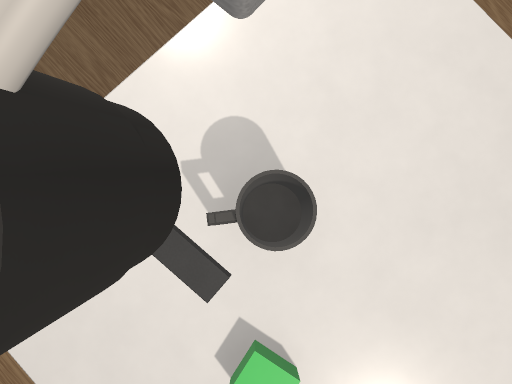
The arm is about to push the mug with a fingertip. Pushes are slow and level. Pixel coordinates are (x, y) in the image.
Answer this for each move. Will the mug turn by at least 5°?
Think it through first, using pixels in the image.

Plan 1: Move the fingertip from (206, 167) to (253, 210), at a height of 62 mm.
Center of mass: (267, 212)
Looking along the push, its line passes 9 mm right of the center of mass.
Pushing on the right turns it counterclockwise.
Answer: Yes.
